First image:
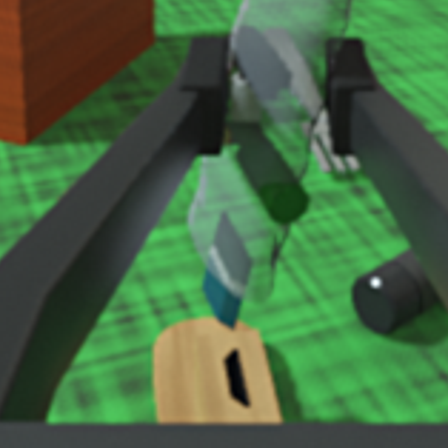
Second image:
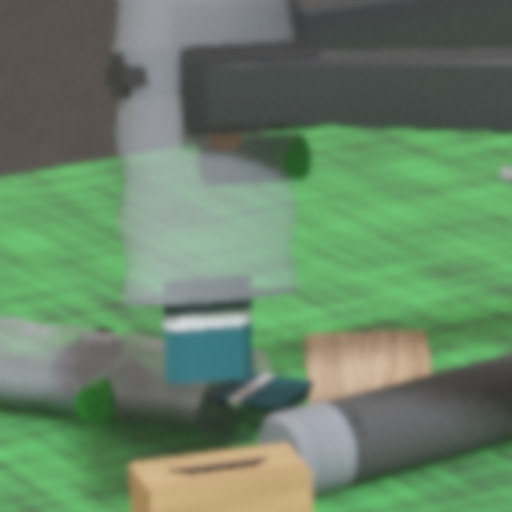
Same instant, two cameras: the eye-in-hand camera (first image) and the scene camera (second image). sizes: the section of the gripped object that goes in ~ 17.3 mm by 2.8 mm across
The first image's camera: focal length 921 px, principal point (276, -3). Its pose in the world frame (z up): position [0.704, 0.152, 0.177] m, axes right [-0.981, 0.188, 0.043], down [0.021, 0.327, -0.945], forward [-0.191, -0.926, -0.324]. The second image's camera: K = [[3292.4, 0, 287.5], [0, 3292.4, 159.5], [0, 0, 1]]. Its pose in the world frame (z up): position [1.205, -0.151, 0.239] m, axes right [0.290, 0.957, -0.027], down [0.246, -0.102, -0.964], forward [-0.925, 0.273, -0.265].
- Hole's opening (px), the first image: (235, 377)
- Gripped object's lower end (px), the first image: (215, 304)
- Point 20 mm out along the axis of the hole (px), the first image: (238, 300)
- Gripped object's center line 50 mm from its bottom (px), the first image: (268, 98)
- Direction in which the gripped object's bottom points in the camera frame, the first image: [-0.23, 0.91, 0.34]
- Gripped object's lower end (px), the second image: (213, 379)
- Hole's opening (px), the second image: (220, 467)
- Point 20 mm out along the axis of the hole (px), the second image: (216, 360)
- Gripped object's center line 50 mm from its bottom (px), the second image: (206, 92)
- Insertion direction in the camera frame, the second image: [0.03, 0.96, 0.27]
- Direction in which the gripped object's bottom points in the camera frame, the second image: [0.02, 1.00, 0.08]
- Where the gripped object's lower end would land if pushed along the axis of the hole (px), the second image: (216, 477)
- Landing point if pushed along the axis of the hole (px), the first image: (213, 373)
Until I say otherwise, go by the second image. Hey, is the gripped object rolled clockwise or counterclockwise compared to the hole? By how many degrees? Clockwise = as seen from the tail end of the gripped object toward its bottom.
Counterclockwise, 11.9 degrees
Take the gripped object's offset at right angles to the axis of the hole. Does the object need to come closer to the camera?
No.
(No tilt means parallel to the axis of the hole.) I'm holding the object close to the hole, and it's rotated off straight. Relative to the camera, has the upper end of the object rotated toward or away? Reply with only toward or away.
away
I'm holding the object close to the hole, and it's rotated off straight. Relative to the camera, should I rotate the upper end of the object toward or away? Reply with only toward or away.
toward
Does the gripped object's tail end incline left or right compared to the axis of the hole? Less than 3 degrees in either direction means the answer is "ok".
ok
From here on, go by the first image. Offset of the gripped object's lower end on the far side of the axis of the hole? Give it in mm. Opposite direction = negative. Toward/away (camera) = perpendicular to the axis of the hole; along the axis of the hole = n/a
1.2
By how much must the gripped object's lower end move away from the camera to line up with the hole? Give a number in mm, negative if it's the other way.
-1.2
